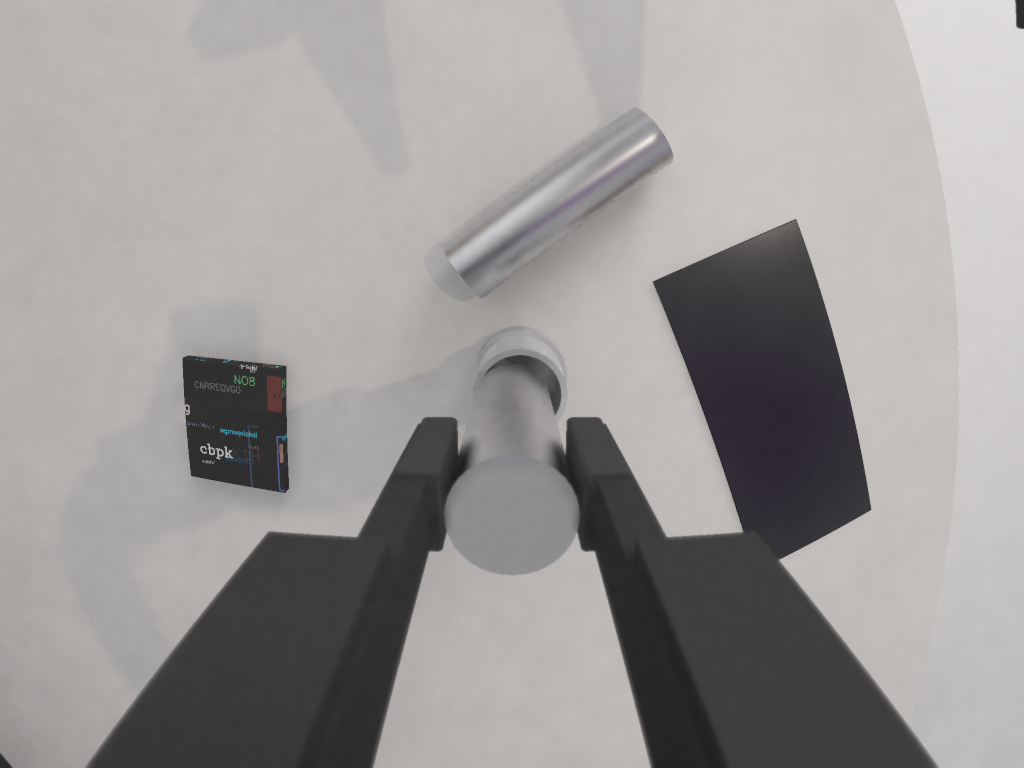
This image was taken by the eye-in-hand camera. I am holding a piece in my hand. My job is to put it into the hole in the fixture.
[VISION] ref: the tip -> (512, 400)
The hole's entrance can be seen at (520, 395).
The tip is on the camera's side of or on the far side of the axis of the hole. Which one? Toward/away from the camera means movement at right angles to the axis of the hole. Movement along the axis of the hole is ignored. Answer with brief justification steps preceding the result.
Tip at (512, 400), hole at (520, 395)
Gap along the axis ≈ 1.6 mm
Pushed straight in, it lands at (512, 399)
Its miss has a component of 4.0 px away from the camera
Scale that way ≈ 2.82 px/mm
Offset = 4.0 / 2.82 = 1.4 mm
Final answer: far side
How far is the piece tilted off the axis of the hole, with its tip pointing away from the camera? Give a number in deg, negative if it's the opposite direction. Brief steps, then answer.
If it were straight, the piece would be seen about 16° from end-on
It's seen about 14° from end-on
Its rear end leans 16 - 14 = 2° towards the camera, so its tip points away from the camera
Final answer: +2
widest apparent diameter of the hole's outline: 82 px
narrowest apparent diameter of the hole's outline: 79 px
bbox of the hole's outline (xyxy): [479, 355, 561, 434]
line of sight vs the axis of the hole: 16°
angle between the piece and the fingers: 0°
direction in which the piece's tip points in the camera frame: [0.00, -0.22, 0.98]
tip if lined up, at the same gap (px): (520, 396)
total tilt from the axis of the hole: 2°
